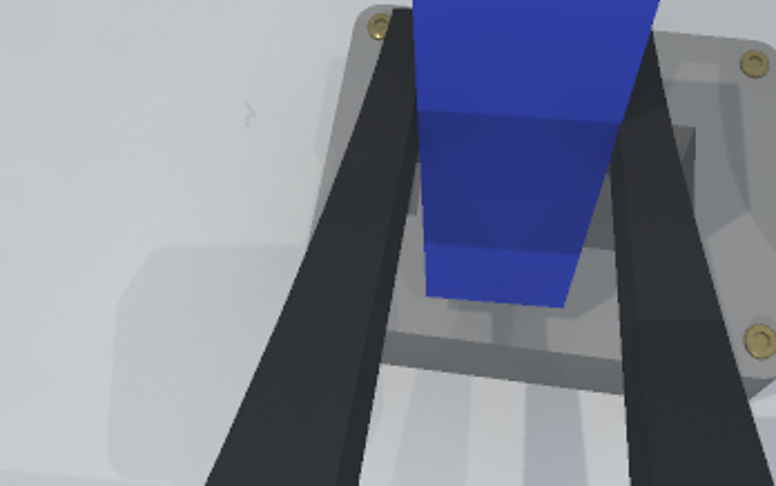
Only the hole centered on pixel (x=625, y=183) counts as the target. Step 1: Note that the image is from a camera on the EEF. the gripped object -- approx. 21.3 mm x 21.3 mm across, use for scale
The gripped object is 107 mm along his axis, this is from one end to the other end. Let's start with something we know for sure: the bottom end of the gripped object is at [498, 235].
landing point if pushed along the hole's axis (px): [499, 257]

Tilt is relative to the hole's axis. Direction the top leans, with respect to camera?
Away from the camera.

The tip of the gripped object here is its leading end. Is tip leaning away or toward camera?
toward
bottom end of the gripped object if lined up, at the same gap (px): [633, 158]

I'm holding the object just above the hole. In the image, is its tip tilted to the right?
No

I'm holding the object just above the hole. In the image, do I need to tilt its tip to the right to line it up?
Yes

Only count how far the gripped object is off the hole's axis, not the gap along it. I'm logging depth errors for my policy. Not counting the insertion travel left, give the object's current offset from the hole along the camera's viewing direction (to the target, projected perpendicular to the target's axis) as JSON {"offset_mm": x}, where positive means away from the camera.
{"offset_mm": -17.1}

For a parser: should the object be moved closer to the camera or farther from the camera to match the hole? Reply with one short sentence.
It should be moved farther from the camera.
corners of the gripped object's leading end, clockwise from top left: [439, 168], [566, 179], [563, 308], [426, 296]

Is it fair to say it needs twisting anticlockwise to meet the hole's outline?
No
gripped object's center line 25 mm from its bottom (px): [506, 172]
